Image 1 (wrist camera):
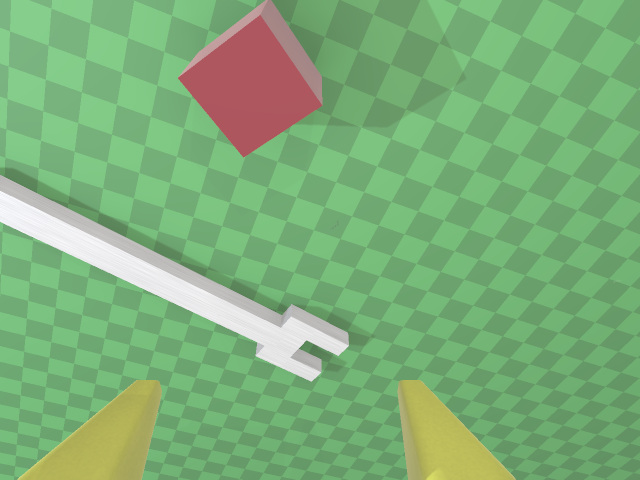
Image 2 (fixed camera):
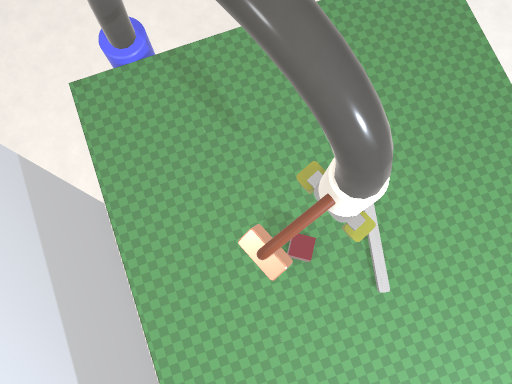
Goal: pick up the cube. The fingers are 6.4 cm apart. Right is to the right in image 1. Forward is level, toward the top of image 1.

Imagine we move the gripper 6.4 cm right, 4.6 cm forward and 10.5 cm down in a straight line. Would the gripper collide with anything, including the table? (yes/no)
no
